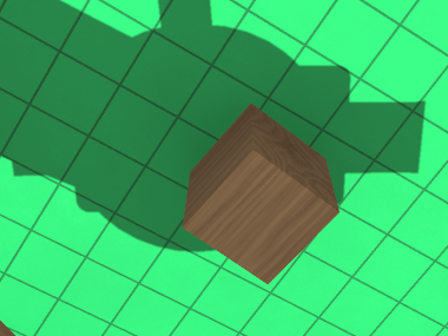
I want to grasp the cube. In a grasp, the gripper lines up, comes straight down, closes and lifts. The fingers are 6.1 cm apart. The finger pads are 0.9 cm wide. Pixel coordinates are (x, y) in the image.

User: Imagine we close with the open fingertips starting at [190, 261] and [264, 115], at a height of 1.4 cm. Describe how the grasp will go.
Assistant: It's held firmly, and lifts cleanly.
